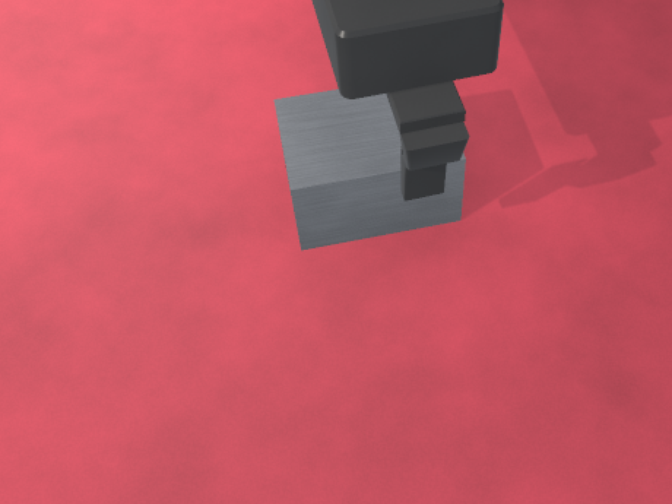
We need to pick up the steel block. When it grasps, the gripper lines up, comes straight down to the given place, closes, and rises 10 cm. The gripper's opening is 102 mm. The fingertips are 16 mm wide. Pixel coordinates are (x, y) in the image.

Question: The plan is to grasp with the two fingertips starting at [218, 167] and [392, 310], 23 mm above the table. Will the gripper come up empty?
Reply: Yes
